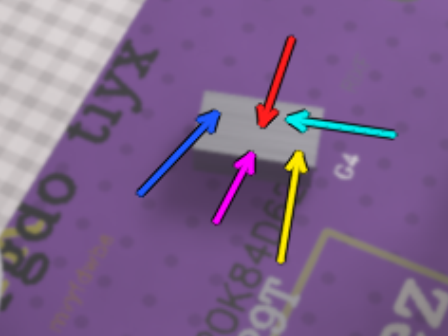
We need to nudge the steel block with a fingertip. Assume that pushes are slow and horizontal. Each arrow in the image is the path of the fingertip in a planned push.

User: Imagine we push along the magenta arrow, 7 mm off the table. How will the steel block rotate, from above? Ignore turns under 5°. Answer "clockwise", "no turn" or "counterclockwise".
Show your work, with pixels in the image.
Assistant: The push goes from [216, 221] to [251, 155].
In the image, it goes mostly up.
The center of mass is at [257, 139].
The push's line passes through the center of mass.
Pushing up, through the center of mass, slides it with almost no turn.
Answer: no turn
